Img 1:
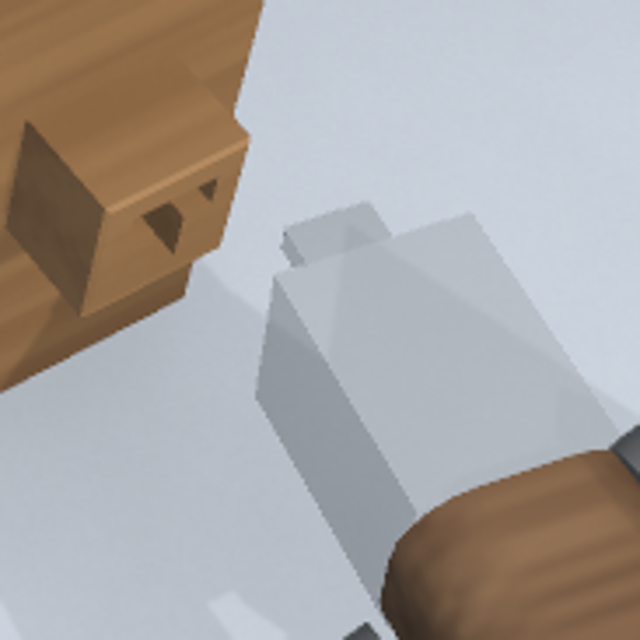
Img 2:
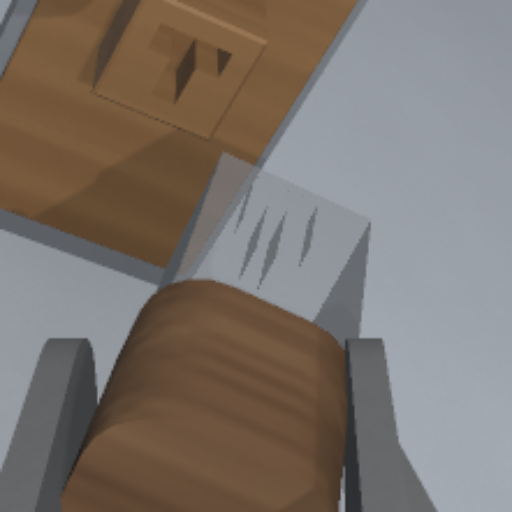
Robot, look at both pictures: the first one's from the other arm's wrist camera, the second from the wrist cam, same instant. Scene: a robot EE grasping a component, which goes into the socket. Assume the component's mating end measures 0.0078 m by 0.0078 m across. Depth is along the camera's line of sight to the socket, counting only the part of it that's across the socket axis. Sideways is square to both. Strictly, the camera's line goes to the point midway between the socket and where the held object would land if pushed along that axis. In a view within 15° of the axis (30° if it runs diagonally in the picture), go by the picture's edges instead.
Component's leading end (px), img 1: (320, 241)
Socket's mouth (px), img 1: (167, 230)
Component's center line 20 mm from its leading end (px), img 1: (437, 429)
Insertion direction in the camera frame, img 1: [-0.52, -0.65, 0.56]
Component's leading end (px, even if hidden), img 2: (273, 214)
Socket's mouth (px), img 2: (179, 69)
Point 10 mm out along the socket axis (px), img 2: (178, 120)
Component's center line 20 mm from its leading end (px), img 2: (248, 313)
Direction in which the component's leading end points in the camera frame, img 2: [0.12, -0.38, 0.92]
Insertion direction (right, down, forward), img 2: [-0.06, -0.51, 0.86]
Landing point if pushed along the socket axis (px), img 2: (272, 208)
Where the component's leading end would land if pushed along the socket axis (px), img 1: (312, 232)
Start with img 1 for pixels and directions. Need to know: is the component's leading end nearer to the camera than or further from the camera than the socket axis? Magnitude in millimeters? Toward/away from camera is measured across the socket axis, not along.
19.7 mm further
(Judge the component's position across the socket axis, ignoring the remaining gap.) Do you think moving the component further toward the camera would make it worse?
No
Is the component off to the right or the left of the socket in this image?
The right
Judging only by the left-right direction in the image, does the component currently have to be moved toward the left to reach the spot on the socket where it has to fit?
Yes
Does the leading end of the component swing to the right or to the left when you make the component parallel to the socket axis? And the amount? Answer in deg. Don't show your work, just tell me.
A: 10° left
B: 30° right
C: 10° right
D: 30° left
A
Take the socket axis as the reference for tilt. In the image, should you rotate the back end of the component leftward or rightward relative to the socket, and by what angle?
Rightward, 10°
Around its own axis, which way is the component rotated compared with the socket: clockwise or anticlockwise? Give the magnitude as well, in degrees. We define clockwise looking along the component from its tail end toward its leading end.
4° anticlockwise
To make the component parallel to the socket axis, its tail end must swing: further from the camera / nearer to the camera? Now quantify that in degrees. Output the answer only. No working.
9° further
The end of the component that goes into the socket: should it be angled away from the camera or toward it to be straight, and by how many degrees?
Toward the camera, 9°
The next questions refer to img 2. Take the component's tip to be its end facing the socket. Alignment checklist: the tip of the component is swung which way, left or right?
right
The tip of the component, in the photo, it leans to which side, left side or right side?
right
